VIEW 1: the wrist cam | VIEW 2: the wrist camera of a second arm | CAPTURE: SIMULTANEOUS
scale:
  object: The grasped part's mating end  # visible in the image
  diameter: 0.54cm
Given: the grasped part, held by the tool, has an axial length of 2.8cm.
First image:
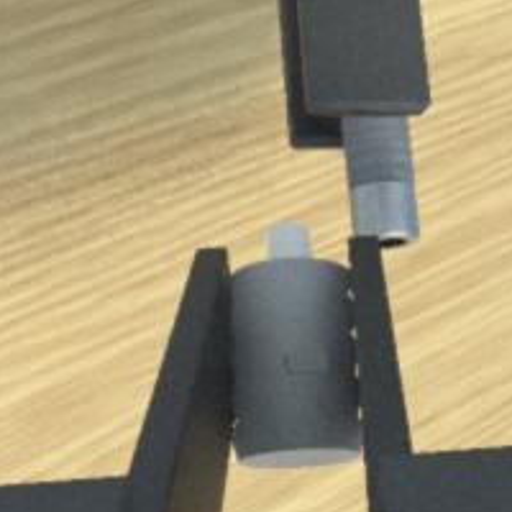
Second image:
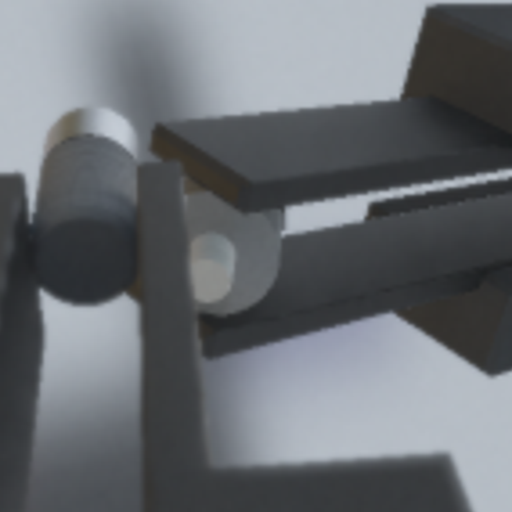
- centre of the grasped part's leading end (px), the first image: (287, 230)
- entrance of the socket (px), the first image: (387, 243)
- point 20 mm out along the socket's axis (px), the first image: (401, 385)
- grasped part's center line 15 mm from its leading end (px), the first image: (293, 346)
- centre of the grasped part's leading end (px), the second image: (206, 280)
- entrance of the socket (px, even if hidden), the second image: (91, 150)
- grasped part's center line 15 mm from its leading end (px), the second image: (217, 225)
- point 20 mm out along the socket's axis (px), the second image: (96, 83)
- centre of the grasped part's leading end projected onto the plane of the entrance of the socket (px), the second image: (206, 283)
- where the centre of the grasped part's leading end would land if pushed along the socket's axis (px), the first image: (287, 226)

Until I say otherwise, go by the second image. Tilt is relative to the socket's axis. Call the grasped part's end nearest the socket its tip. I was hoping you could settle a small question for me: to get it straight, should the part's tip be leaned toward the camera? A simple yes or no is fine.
No

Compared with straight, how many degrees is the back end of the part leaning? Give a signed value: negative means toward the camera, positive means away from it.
+3°

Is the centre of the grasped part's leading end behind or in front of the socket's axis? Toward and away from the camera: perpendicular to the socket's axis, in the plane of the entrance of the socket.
behind

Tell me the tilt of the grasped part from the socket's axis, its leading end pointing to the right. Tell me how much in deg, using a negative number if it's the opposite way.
-8

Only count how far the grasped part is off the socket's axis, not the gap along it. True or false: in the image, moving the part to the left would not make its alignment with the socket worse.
True
